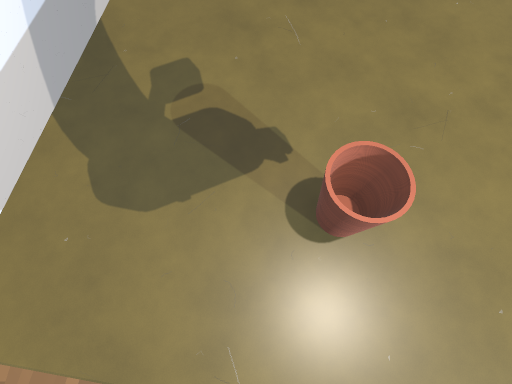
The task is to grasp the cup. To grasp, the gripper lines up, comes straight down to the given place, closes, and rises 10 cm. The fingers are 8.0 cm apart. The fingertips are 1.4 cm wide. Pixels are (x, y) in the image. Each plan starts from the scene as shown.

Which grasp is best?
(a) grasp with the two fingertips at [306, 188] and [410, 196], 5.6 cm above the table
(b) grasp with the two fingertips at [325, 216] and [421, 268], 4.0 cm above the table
(a)

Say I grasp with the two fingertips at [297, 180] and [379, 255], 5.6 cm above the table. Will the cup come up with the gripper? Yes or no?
No

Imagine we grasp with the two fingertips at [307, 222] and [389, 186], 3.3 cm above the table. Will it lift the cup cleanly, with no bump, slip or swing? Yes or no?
Yes

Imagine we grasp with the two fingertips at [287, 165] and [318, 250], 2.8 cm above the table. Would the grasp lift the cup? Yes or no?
No

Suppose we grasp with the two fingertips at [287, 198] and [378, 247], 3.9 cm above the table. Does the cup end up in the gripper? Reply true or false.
false

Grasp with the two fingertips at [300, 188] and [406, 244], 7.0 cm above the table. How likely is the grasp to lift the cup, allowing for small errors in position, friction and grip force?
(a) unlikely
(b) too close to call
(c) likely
b
